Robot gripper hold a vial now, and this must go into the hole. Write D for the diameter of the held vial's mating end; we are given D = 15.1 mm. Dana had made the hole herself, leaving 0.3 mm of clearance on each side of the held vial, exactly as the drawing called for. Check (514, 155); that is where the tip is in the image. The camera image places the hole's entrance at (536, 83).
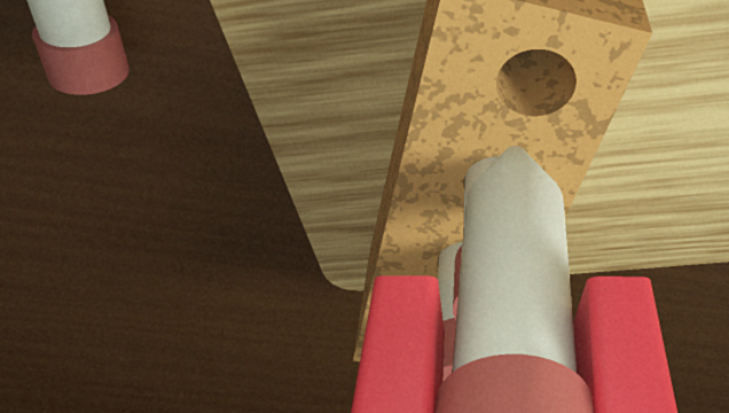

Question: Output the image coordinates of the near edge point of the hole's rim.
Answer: (534, 49)
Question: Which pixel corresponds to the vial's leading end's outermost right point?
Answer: (525, 154)
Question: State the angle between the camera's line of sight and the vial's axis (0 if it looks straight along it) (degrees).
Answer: 35
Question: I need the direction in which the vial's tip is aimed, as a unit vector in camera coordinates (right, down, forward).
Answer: [0.03, -0.63, 0.78]
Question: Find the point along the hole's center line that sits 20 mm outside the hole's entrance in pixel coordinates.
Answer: (541, 149)
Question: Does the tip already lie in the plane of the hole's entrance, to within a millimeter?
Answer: No
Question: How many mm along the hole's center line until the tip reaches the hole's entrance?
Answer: 25.0 mm
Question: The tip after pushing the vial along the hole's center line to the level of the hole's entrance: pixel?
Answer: (511, 71)
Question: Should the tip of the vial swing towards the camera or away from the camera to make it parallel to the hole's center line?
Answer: Towards
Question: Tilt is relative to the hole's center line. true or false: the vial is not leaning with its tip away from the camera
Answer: false
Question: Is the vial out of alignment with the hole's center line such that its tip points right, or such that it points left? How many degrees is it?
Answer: 1 degree right
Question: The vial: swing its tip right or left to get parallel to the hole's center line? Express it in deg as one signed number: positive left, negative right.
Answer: 1
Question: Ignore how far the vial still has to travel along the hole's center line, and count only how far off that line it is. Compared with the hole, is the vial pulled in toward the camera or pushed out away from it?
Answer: Pulled in
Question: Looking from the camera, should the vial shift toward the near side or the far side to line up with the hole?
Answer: Far side
